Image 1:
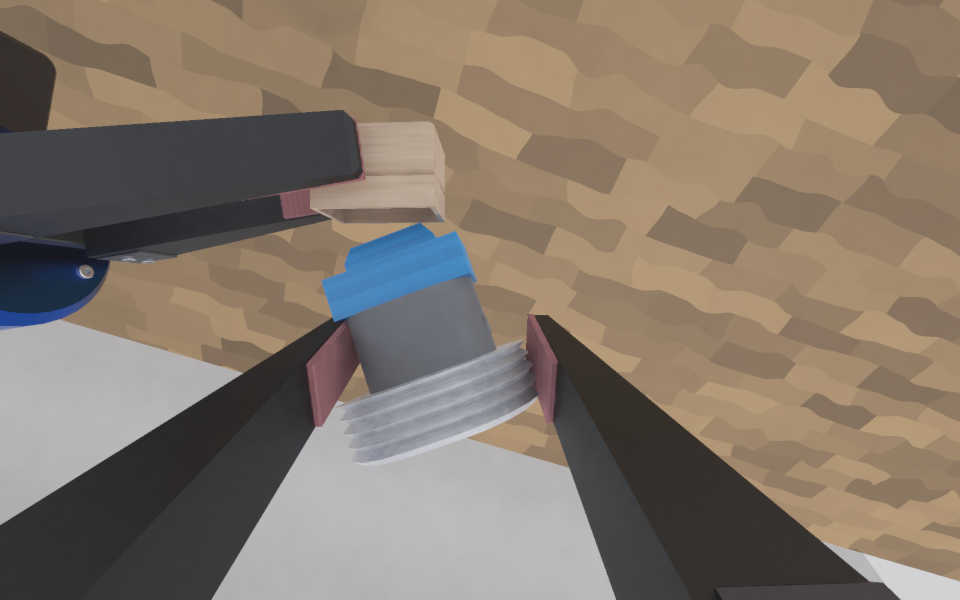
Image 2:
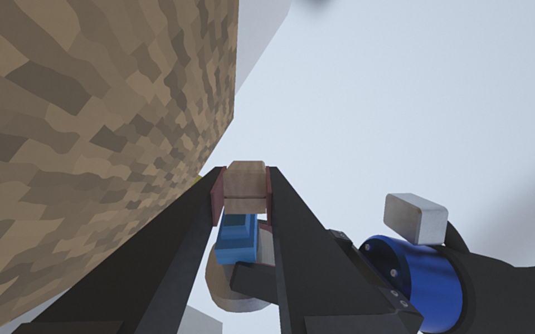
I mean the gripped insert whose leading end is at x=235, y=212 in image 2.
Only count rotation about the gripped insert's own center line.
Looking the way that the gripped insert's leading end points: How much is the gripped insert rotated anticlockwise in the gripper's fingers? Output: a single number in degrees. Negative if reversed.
7
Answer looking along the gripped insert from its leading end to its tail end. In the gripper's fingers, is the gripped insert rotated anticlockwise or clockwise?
clockwise
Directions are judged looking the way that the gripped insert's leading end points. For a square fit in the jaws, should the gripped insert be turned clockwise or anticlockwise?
clockwise
